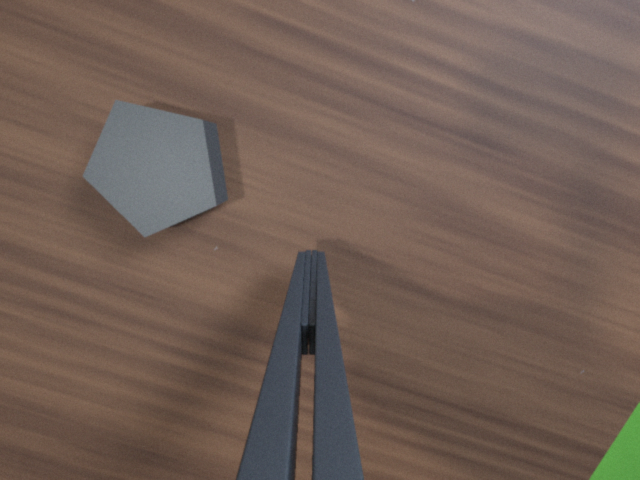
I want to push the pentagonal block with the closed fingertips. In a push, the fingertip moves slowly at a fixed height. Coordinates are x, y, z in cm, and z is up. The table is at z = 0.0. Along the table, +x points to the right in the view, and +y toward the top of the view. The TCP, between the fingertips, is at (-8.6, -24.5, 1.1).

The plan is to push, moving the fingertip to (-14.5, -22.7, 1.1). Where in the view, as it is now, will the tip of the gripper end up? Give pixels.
(144, 216)

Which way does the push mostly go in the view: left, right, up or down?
left

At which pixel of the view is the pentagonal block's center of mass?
(162, 168)

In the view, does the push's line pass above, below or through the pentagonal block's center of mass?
Below it

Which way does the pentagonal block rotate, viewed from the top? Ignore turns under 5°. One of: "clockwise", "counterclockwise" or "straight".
clockwise
